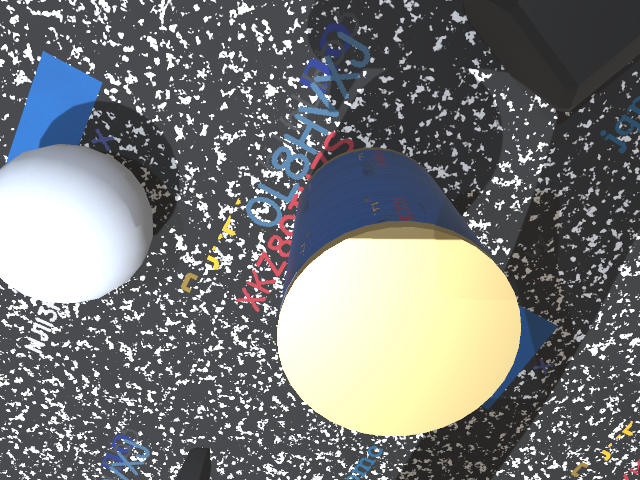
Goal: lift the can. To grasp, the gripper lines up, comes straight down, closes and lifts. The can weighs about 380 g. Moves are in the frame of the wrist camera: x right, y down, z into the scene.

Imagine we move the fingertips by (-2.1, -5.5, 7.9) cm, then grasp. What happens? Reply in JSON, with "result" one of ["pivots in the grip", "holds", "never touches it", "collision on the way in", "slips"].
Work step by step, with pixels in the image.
Open fingertips: (199, 219) and (451, 221)
Their height above the table: 6.5 cm
Way in: a finger hits the can at (498, 266).
Answer: {"result": "collision on the way in"}

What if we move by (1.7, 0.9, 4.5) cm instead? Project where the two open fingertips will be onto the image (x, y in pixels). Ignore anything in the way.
(296, 424) and (602, 428)

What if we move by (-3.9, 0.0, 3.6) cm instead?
(102, 404) and (426, 408)

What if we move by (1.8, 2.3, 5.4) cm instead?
(301, 460) and (591, 463)

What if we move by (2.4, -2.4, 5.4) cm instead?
(319, 312) and (608, 315)
